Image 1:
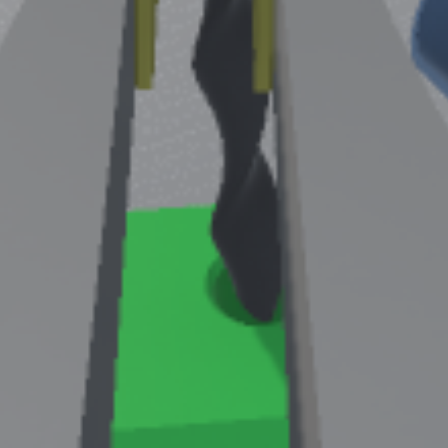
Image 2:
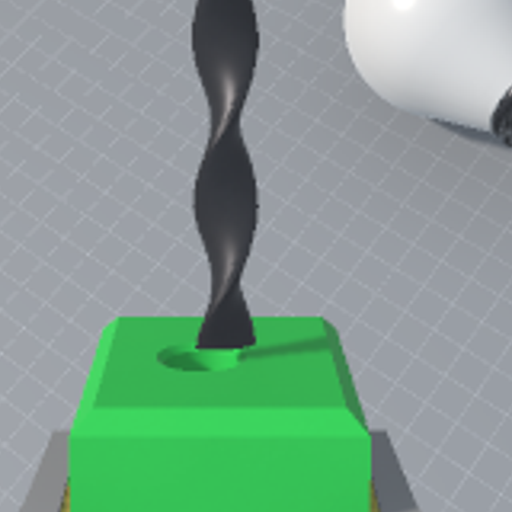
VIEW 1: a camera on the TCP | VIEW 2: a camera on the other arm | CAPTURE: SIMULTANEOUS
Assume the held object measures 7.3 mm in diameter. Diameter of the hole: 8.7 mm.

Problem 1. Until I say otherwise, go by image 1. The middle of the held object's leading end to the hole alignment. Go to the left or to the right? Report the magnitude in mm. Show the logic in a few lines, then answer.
Leading end at [254, 293], hole at [257, 283]
Gap along the axis ≈ 1.5 mm
Pushed straight in, it lands at [254, 306]
Its miss has a component of 3.4 px to the left
Scale that way ≈ 10.19 px/mm
Offset = 3.4 / 10.19 = 0.3 mm
Answer: Right, 0.3 mm

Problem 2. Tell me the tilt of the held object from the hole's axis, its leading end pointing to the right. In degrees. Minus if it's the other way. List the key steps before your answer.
Leading end at [254, 293]
30 mm back along its center line: [226, 22]
If it were straight, that would be at [242, 21]
The difference has a component of 16.1 px to the left
At about 10.78 px/mm, that's 16.1 / 10.78 = 1.5 mm
Its back end leans asin(1.5 / 30) = 3° that way, so its leading end points to the right
Answer: 3

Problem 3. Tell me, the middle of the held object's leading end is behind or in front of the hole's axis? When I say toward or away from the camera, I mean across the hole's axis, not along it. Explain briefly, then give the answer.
Image 1: leading end at [254, 293], hole at [257, 283]
Image 2: leading end at [226, 345], hole at [201, 356]
Let g be the gap along the axis, d the offset away from image 1's camera, and s the offset to the right in image 1
s ≈ -0.3 mm
In image 1 it looks -0.9 mm out along the axis: 0.72 g + 0.69 d = -0.9
In image 2 it looks 2.8 mm across the axis (right is positive): -1.0 d + 0.08 s = 2.8
Solving: g = 1.5 mm, d = -2.8 mm
Answer: In front
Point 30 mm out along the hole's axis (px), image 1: [246, 16]
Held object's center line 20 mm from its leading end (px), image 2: [225, 173]
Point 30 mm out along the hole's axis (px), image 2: [200, 94]
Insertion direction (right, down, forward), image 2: [0.00, 0.99, 0.15]
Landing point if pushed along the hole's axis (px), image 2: [226, 358]
